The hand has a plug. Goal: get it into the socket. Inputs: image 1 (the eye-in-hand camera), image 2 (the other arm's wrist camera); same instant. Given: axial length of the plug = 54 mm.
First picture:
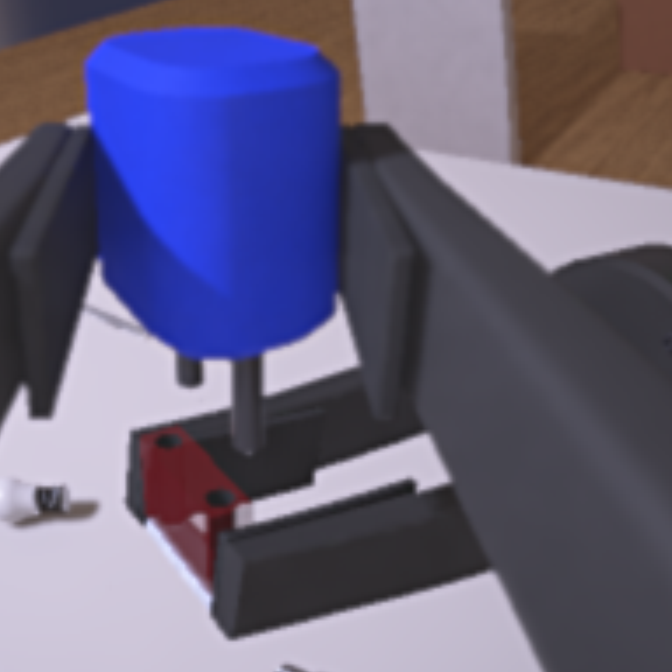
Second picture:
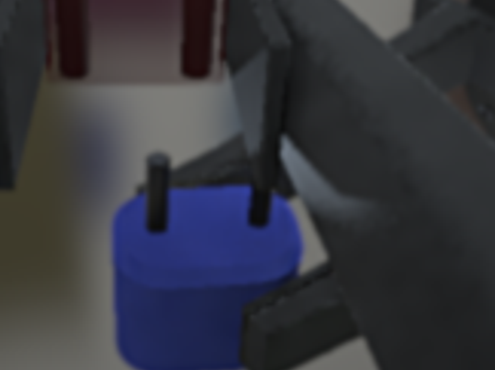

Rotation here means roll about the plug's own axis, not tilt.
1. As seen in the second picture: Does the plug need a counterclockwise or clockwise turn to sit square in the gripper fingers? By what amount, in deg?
26 degrees counterclockwise
